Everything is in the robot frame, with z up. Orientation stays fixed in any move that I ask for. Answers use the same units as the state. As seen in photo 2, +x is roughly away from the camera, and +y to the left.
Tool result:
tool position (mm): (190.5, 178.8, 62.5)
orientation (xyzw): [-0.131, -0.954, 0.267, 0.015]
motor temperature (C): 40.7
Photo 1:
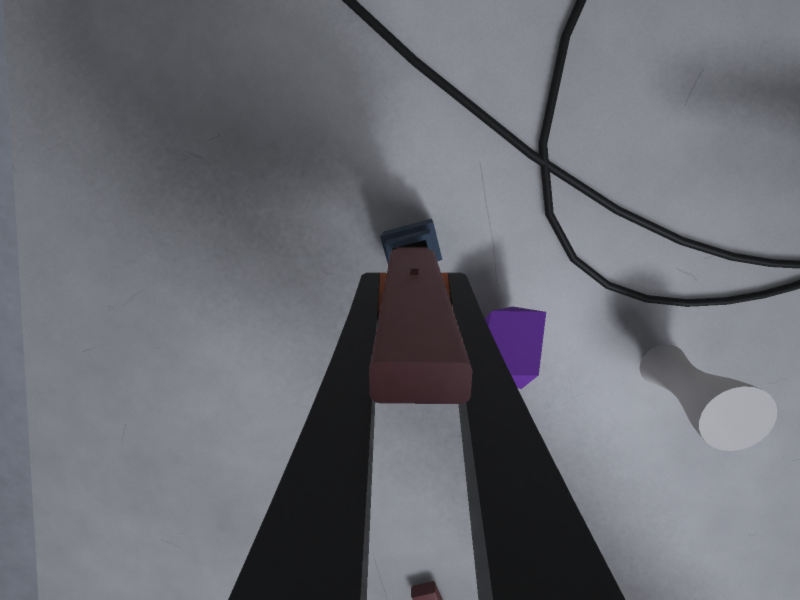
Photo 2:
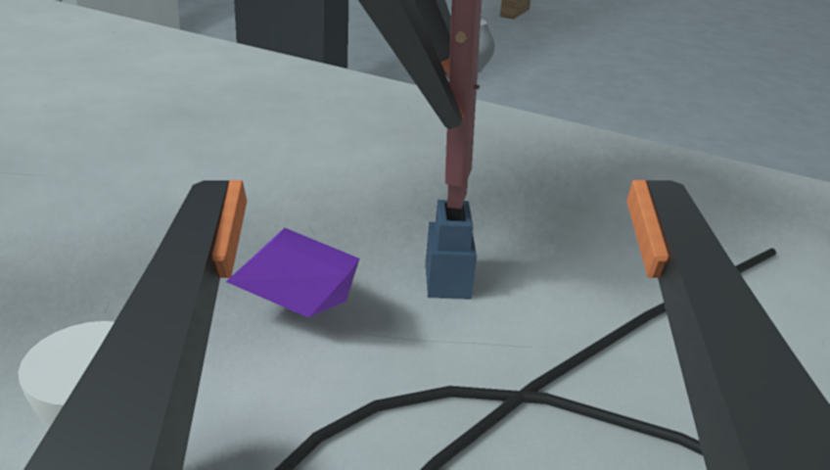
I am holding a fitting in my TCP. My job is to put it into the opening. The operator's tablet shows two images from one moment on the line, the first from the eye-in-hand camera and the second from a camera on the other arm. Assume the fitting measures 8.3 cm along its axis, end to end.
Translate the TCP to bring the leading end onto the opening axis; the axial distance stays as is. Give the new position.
(191.0, 179.1, 62.5)
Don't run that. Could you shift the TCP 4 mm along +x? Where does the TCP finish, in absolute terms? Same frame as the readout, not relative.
(194.5, 178.8, 62.5)
